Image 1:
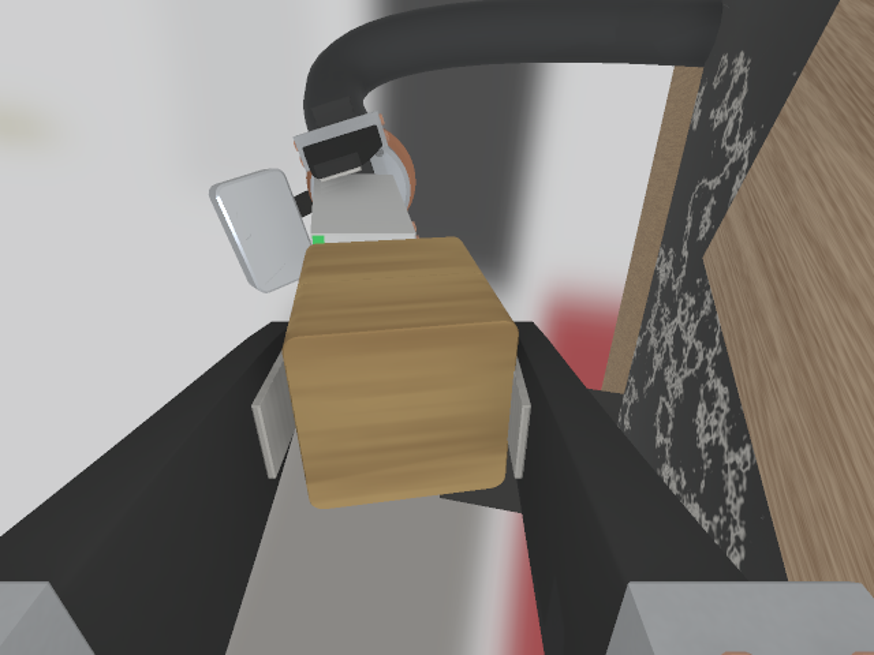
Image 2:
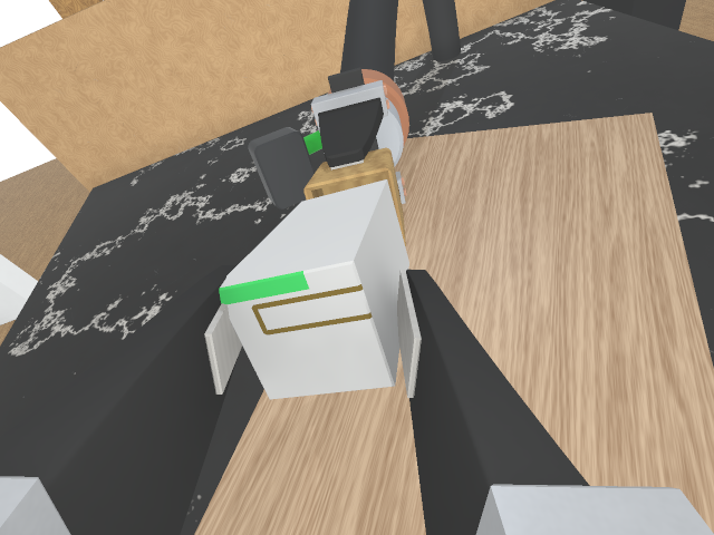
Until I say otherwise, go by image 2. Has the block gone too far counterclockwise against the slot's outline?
Yes
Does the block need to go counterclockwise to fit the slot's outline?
No
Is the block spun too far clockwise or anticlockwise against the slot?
anticlockwise
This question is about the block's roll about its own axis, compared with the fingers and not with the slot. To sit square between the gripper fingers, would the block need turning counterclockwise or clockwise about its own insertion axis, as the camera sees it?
Clockwise
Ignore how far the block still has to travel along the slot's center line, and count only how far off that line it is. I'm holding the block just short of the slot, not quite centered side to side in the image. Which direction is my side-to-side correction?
Leftward.
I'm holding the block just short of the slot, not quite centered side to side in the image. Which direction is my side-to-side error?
Rightward.
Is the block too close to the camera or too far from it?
Too close
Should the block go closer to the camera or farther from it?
Farther
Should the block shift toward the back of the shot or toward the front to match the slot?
Toward the back
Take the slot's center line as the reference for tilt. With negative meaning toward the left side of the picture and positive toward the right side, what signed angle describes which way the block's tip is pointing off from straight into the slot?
+5°
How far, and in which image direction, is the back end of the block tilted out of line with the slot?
5° to the left
